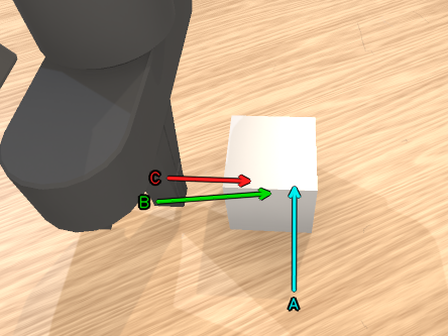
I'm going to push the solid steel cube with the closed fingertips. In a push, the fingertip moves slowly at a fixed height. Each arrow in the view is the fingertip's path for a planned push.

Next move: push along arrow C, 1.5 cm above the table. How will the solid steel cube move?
It slides along with almost no turn.
